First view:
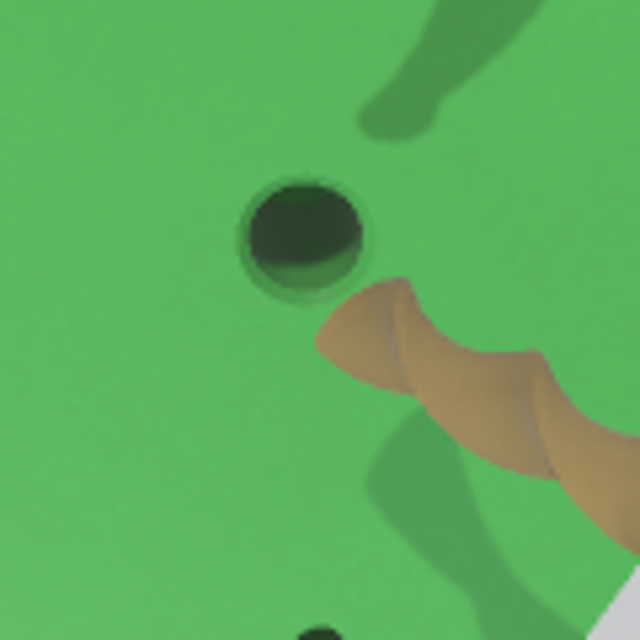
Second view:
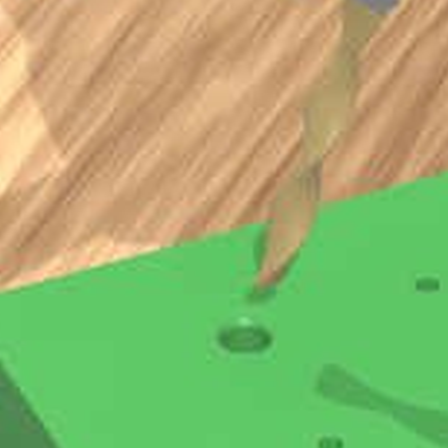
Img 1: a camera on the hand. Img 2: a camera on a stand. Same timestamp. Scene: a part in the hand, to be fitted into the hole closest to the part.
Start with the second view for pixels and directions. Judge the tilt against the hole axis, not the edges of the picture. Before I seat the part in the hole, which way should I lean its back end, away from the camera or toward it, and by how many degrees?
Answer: Toward the camera, by 9 degrees.
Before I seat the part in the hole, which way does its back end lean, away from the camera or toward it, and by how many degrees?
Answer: Away from the camera, by 9 degrees.
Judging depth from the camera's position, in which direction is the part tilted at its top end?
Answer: Away from the camera's position
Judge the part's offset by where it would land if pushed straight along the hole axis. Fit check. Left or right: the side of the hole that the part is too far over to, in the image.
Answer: Right
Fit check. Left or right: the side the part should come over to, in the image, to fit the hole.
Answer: Left
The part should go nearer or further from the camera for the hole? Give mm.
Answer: Further, 0.7 mm.
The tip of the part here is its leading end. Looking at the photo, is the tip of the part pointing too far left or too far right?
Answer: It's pointing too far left.
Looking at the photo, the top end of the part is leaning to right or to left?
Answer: right
